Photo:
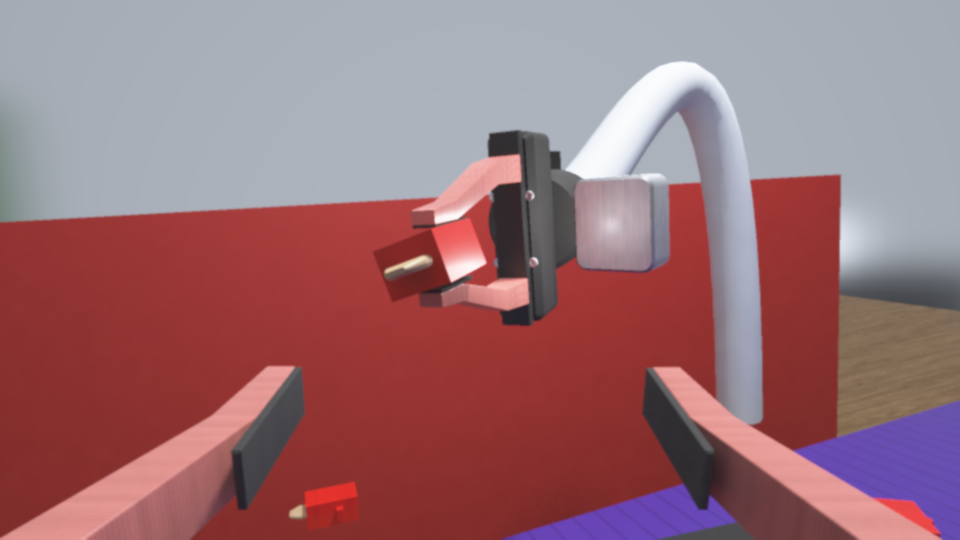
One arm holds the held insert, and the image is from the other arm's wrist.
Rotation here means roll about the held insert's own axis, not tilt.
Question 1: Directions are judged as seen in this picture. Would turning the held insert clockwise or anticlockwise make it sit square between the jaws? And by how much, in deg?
Clockwise, 17.1 deg
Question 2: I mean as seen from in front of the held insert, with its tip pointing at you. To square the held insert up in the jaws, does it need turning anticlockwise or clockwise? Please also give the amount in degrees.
Clockwise, 17.1 deg
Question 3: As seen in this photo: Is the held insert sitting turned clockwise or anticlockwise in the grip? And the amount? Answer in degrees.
Anticlockwise, 17.1 deg
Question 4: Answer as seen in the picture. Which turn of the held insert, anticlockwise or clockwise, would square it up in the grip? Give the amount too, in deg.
Clockwise, 17.1 deg
